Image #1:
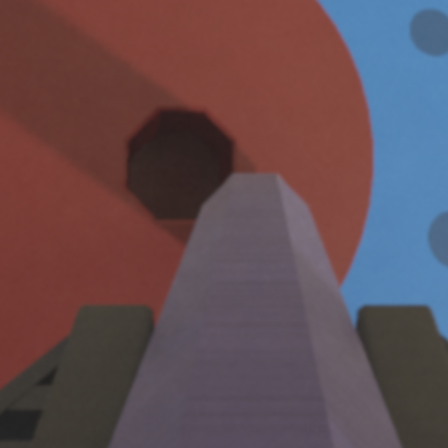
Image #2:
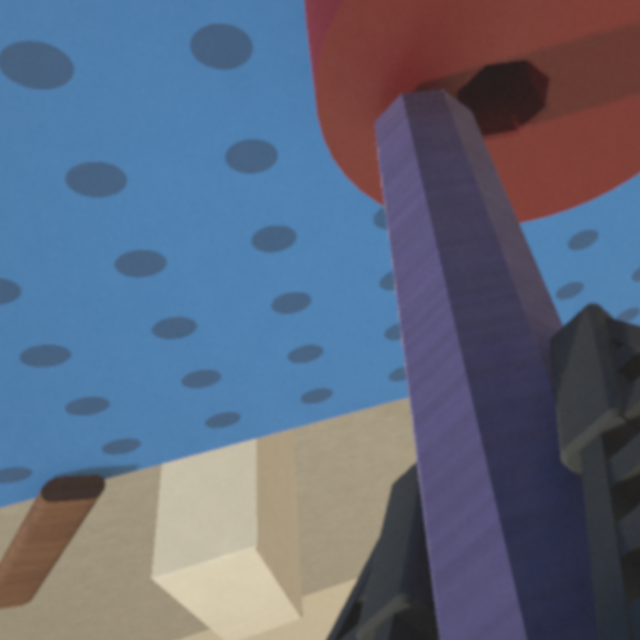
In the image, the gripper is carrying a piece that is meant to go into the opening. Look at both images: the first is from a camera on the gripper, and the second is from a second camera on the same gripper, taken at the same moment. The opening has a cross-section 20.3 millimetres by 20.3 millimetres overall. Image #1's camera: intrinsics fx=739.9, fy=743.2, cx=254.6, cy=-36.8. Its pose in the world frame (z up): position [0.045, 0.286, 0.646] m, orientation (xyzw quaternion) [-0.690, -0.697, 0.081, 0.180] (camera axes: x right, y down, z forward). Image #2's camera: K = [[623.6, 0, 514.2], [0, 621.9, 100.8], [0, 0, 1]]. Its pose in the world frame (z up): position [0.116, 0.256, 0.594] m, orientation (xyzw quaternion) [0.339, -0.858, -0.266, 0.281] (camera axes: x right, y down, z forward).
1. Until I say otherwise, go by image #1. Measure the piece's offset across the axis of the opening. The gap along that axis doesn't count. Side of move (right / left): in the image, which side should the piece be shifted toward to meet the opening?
Left
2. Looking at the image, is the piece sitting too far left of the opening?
No
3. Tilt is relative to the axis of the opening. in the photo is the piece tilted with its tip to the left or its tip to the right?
right
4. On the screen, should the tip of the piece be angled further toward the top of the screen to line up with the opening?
No
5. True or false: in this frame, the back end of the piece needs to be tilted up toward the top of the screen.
True
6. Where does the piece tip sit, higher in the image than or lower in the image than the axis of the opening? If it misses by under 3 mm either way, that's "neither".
Lower
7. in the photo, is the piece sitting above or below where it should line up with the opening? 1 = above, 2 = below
2
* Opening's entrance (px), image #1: [180, 163]
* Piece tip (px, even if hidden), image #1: [255, 227]
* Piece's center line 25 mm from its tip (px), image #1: [255, 262]
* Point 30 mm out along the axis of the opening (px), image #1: [189, 140]
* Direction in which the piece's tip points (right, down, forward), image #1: [0.00, 0.14, 0.99]
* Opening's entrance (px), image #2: [504, 101]
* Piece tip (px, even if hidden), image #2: [424, 131]
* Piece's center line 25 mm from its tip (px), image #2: [443, 203]
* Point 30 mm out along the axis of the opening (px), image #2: [552, 209]
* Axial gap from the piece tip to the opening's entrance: 3.9 mm
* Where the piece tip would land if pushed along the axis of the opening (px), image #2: [420, 118]
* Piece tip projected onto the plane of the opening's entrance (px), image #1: [252, 227]
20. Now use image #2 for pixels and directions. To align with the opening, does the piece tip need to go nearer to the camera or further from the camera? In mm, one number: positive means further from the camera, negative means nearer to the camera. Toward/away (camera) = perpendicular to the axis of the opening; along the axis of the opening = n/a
3.8
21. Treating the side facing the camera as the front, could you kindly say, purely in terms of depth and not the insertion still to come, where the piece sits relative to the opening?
In front of it
